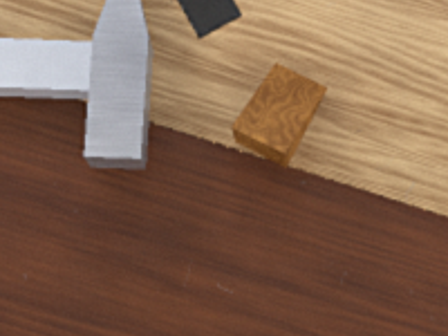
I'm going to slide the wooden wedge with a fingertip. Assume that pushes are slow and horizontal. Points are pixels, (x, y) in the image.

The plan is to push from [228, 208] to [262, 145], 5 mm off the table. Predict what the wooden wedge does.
It slides along with almost no turn.

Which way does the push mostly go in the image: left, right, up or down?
up
